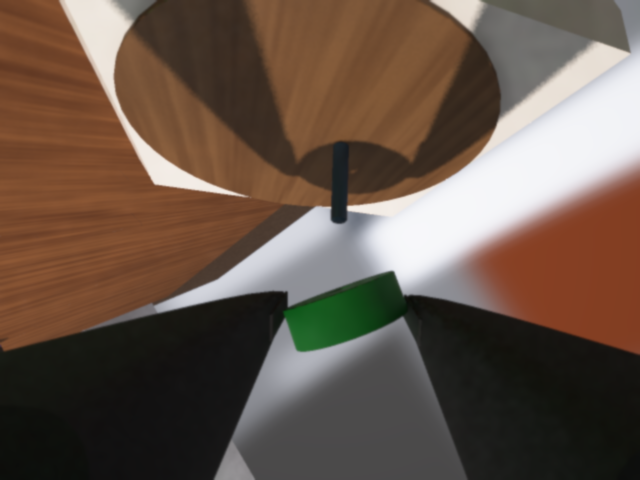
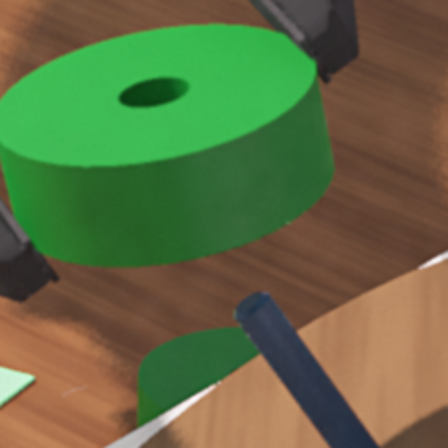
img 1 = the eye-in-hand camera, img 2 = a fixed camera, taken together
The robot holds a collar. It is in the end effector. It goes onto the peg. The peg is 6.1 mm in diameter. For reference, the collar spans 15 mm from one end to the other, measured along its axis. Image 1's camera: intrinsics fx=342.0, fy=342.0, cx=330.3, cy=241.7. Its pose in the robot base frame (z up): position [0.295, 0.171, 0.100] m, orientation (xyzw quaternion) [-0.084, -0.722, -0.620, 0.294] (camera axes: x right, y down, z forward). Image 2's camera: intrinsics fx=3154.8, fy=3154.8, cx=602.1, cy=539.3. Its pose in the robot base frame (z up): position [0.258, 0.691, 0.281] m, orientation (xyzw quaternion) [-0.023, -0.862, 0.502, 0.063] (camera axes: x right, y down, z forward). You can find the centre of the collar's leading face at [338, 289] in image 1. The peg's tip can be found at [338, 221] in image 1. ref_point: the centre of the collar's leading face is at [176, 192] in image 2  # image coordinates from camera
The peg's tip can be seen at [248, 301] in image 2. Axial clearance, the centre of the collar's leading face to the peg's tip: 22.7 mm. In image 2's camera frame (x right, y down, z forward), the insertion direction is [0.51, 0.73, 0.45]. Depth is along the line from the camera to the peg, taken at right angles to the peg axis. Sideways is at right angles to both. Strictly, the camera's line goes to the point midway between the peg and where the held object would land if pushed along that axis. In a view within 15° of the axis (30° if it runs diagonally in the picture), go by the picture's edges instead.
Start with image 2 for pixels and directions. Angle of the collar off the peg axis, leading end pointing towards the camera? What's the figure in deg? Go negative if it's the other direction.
-9
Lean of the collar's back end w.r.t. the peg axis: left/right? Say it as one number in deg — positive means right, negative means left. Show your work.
Leading end at [176, 192]
10 mm back along its center line: [161, 125]
If it were straight, that would be at [133, 133]
The difference has a component of 27.5 px right
At about 7.51 px/mm, that's 27.5 / 7.51 = 3.7 mm
Its back end leans asin(3.7 / 10) = 22° that way, so its leading end points left
Answer: 22
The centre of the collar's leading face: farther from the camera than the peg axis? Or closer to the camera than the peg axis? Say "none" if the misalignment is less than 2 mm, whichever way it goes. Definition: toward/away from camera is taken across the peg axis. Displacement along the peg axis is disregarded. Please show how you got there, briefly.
Image 2: leading end at [176, 192], peg at [248, 301]
Image 1: leading end at [338, 289], peg at [338, 221]
Let g be the gap along the axis, d the offset away from image 2's camera, and s the offset to the right in image 2
s ≈ 0.8 mm
In image 2 it looks 17.5 mm out along the axis: 0.94 g + 0.33 d = 17.5
In image 1 it looks 25.1 mm out along the axis: 0.95 g - 0.32 d = 25.1
Solving: g = 22.6 mm, d = -11.3 mm
Answer: Closer
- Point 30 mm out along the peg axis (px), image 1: [336, 307]
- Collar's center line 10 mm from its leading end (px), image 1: [347, 315]
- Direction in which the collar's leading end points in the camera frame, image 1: [-0.34, -0.94, 0.09]
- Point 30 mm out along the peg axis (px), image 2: [126, 133]
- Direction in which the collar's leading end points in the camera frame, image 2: [0.13, 0.84, 0.53]
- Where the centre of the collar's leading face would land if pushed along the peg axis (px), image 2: [269, 321]
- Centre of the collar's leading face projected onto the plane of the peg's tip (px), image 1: [340, 231]
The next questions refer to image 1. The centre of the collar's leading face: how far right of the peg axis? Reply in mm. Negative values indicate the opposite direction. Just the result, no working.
0.6
